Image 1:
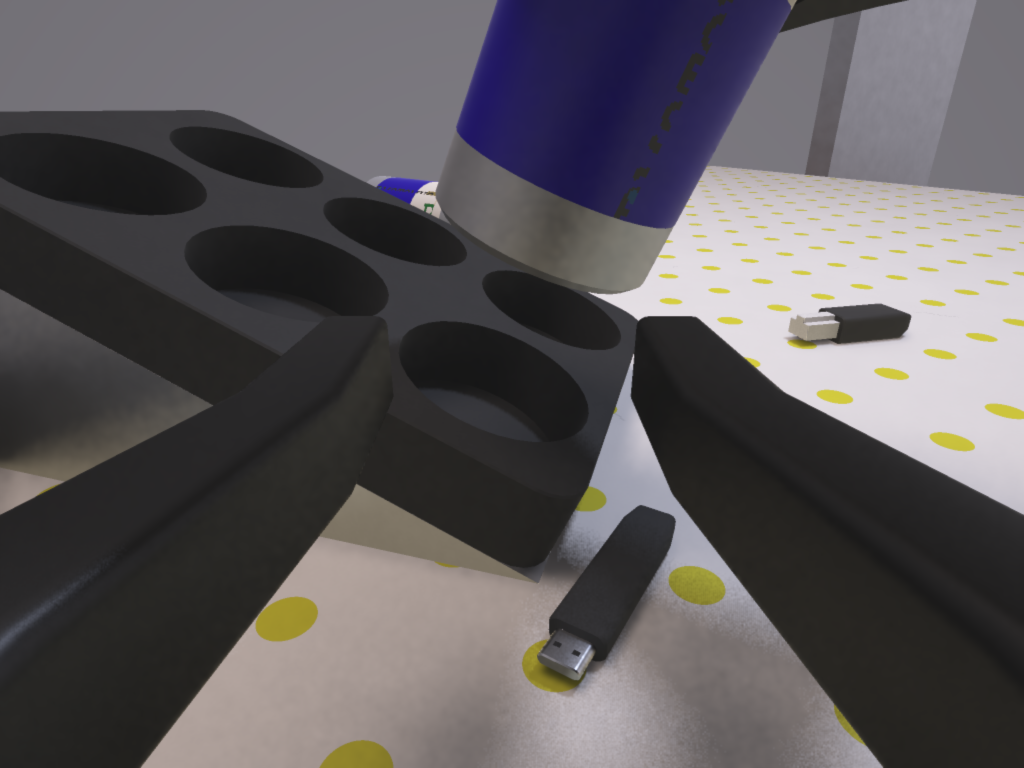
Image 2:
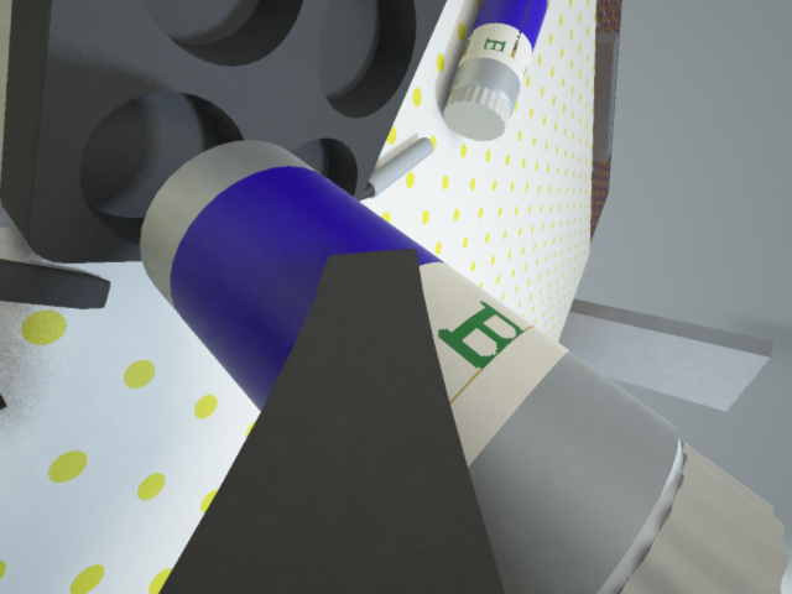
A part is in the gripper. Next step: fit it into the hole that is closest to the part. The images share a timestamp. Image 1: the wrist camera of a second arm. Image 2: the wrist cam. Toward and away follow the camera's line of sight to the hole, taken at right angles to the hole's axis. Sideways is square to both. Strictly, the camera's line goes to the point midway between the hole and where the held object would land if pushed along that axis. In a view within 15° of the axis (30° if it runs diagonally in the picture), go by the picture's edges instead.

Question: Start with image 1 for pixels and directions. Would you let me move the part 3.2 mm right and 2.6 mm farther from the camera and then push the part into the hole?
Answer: Yes. It's already straight, so go ahead.
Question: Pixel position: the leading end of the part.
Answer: (538, 241)
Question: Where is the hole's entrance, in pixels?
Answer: (496, 375)
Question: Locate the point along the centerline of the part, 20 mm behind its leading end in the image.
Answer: (578, 148)
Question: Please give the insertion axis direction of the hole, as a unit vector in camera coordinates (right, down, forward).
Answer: [-0.36, 0.80, 0.48]
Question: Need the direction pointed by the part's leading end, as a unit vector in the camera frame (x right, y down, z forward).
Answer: [-0.37, 0.79, 0.49]
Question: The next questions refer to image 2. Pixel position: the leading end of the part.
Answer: (235, 227)
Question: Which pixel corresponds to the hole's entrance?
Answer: (176, 177)
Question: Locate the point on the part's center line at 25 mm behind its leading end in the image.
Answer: (295, 281)
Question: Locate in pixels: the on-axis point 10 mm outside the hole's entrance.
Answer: (193, 192)
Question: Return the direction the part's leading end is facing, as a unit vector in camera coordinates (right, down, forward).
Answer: [-0.71, -0.57, 0.41]
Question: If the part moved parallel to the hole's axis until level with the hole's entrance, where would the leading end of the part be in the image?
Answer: (167, 166)
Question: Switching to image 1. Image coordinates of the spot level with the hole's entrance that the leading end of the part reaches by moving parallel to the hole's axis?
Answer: (482, 374)
